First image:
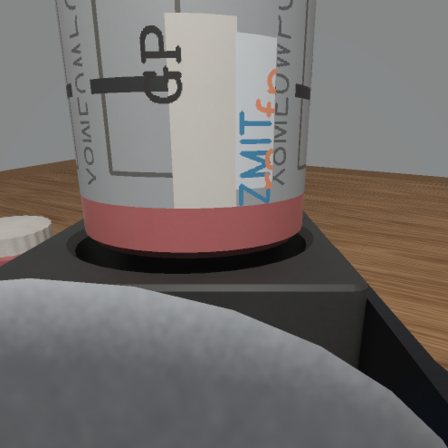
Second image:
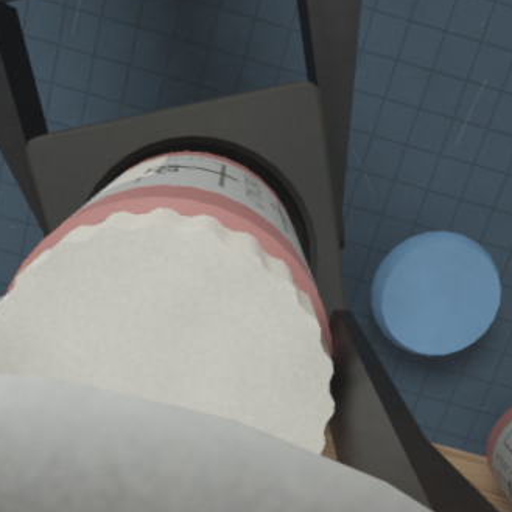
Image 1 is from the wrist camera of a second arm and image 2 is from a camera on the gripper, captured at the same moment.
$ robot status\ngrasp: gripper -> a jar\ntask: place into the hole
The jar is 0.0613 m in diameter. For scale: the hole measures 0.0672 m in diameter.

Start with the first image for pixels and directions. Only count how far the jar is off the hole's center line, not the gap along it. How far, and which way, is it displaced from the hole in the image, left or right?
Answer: 1 mm right

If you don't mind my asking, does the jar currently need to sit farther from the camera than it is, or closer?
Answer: farther
